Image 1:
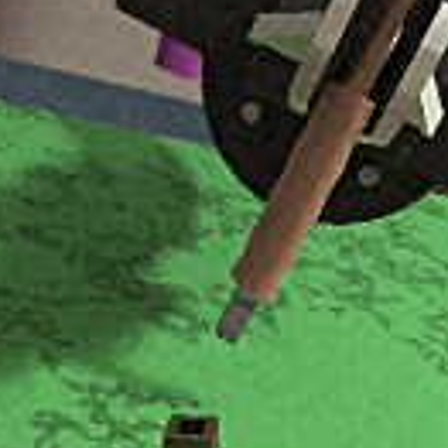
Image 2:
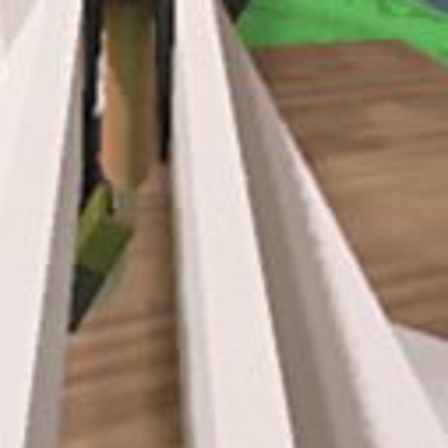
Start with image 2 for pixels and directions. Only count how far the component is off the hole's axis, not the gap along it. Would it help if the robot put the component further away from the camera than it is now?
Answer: Yes

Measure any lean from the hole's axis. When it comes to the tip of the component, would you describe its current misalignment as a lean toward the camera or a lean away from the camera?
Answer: Away

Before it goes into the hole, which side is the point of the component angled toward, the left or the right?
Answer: It's angled toward the right.
